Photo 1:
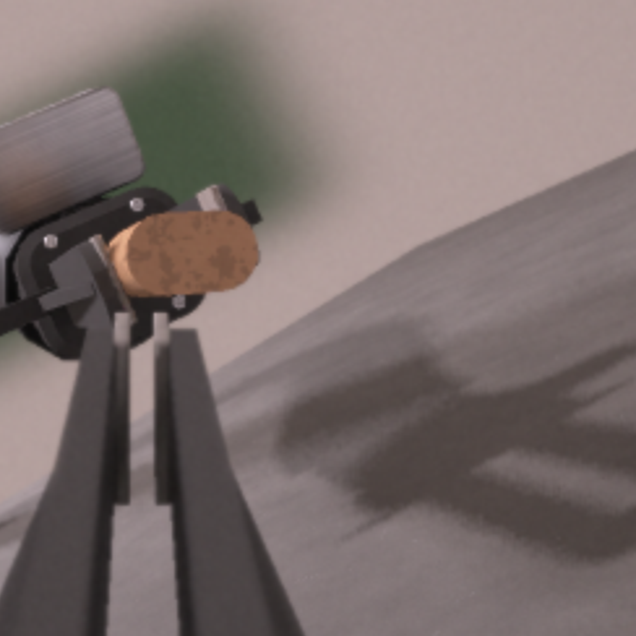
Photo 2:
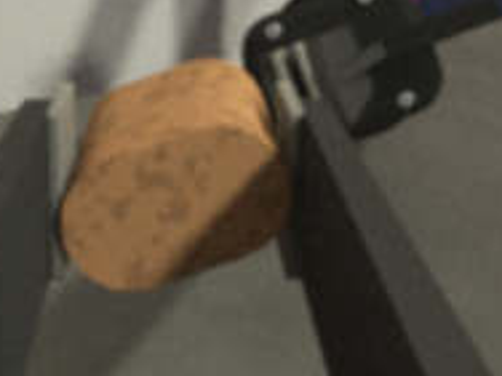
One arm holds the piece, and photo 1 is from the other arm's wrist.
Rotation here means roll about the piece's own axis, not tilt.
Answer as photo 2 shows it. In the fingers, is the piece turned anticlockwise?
Yes
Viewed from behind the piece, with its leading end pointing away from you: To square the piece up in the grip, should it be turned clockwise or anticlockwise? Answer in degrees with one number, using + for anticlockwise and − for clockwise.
-20
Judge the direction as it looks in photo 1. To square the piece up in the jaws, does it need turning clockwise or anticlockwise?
Anticlockwise
